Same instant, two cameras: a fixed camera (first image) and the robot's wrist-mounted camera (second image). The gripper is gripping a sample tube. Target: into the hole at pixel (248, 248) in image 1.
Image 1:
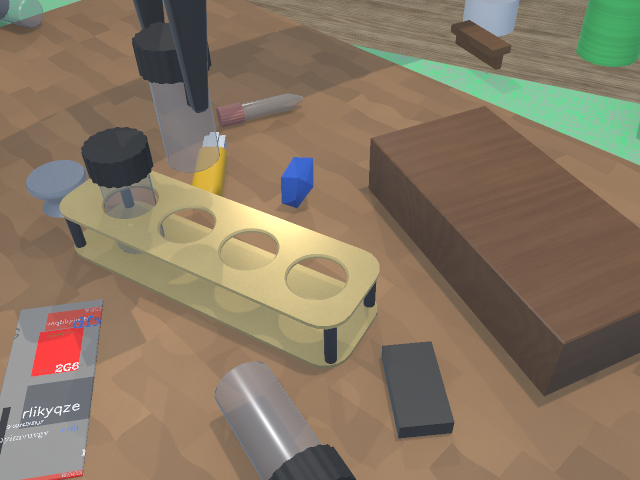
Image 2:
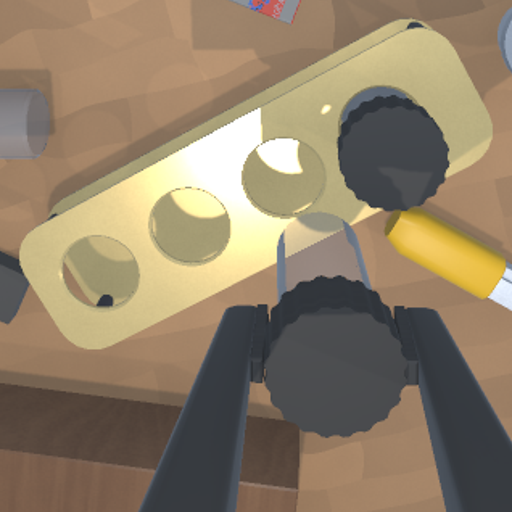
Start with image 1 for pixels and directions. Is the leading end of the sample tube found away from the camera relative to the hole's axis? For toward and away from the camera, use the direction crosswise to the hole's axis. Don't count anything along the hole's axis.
yes

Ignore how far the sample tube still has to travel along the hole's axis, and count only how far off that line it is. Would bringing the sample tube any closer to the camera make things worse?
No

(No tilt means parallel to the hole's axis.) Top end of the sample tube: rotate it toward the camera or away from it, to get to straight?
Toward

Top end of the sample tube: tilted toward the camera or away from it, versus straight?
Away
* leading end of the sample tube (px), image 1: (194,159)
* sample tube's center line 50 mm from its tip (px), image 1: (171,45)
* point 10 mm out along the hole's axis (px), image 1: (246,230)
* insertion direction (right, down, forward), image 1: [0.02, 0.74, 0.68]
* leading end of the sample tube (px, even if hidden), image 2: (317,249)
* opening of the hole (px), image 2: (189,227)
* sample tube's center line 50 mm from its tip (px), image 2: (333,361)
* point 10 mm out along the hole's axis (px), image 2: (183,241)
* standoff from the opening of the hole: 23.2 mm
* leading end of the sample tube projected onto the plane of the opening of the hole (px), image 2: (316,215)
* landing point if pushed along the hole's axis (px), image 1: (202,202)

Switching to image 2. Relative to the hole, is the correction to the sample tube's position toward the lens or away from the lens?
Away from the lens

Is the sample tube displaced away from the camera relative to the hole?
No
